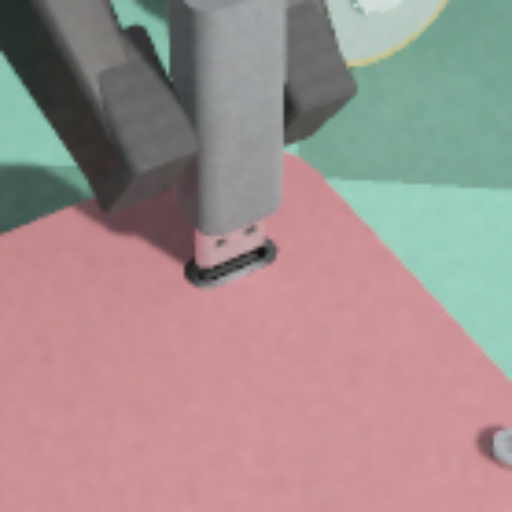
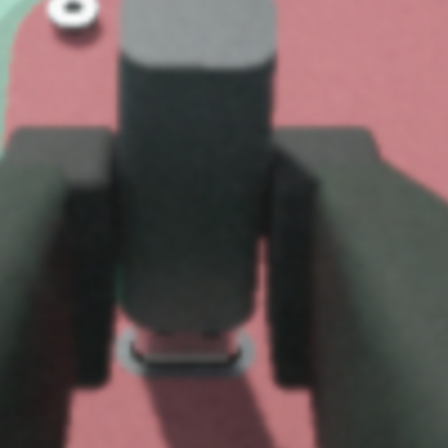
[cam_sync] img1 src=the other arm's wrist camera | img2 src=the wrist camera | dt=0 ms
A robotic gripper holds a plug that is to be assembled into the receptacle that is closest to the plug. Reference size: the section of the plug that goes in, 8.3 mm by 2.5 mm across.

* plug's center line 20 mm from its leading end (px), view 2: (192, 181)
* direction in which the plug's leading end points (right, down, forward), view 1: [0.01, 0.64, 0.77]
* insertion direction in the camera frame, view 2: [-0.02, 0.66, 0.75]
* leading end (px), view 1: (229, 251)
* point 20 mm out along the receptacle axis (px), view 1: (229, 121)
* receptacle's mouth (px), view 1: (231, 261)
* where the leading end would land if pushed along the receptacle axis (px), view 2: (185, 353)

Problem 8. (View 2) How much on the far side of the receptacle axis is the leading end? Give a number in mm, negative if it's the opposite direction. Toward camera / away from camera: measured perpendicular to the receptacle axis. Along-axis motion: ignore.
-0.3

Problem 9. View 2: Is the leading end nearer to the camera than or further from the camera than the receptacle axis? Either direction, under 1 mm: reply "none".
none
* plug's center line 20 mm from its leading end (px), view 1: (227, 110)
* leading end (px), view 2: (186, 344)

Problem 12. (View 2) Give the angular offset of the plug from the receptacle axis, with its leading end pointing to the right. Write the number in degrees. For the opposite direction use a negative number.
0
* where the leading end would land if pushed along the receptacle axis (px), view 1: (229, 259)
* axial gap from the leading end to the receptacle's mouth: 1.3 mm
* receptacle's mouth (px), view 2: (185, 350)

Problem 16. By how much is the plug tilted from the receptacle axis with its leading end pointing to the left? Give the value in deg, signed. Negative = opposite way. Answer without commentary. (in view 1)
0
